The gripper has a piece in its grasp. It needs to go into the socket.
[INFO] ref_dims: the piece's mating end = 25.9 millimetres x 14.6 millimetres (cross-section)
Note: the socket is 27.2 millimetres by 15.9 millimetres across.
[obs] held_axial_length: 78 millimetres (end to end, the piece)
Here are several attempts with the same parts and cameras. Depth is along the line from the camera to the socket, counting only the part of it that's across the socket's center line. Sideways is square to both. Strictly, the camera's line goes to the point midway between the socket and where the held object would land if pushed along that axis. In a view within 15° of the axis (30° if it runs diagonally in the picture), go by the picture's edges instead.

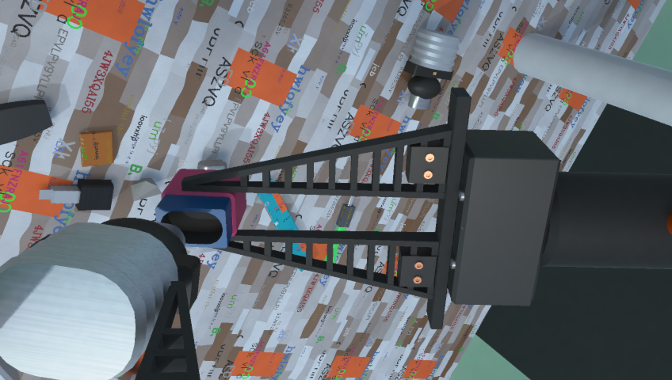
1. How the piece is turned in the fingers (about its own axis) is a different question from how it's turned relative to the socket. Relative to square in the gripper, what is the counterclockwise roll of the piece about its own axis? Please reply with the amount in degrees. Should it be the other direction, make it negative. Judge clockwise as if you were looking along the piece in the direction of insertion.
-8
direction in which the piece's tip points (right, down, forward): [0.04, -0.23, 0.97]

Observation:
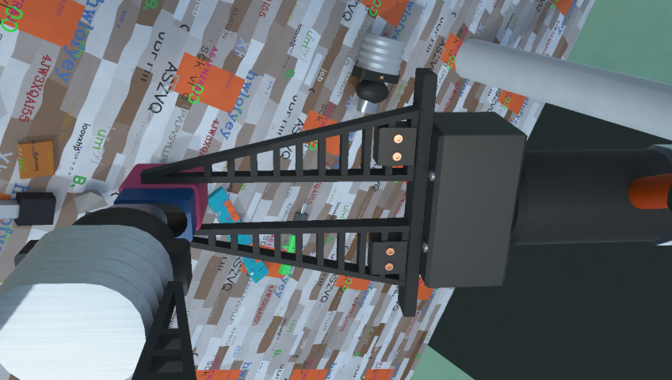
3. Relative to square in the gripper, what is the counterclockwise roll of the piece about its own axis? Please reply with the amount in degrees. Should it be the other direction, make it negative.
0
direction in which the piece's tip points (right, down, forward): [-0.07, -0.38, 0.92]

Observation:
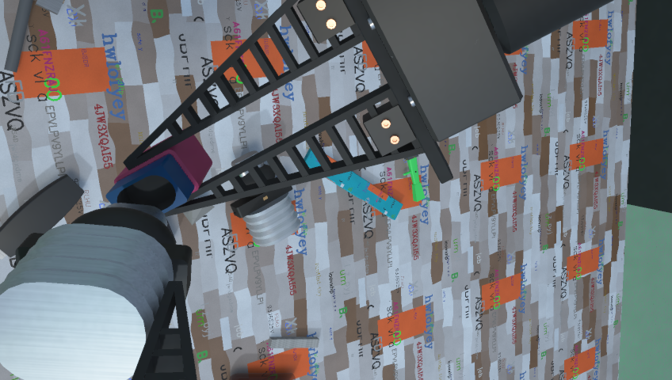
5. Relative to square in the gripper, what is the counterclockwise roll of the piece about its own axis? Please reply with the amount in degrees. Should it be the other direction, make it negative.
-6
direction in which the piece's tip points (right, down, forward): [-0.07, -0.38, 0.92]
